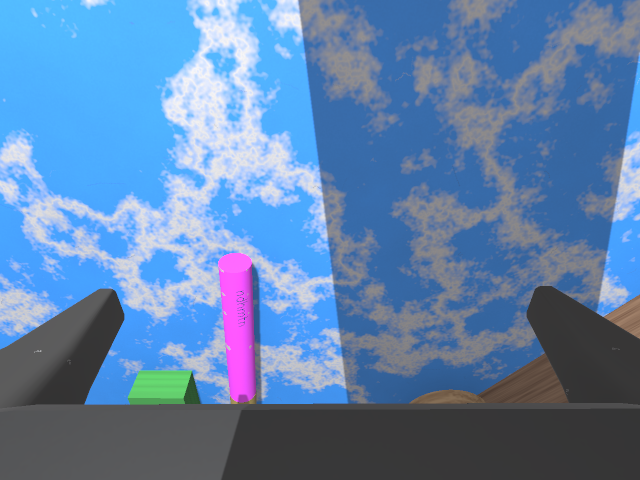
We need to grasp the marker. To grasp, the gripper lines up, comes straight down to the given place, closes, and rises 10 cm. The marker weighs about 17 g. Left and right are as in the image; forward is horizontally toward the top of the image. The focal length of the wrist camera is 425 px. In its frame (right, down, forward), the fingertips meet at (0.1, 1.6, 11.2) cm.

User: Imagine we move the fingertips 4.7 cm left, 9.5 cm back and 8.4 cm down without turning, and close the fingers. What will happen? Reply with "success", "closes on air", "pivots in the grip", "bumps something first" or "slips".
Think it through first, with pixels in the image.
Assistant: Open fingertips: (140, 326) and (335, 325)
Their height above the table: 0.5 cm
Way in: clear.
The fingers overlap it by 1.1 cm from their tips.
Width at the pads: 1.6 cm
Once gripped, the pads press on it head-on.
Weight: about 17 g
Center of mass: (241, 359), 2.4 cm horizontally from the middle of where it's gripped
The pads can hold that.
Answer: success
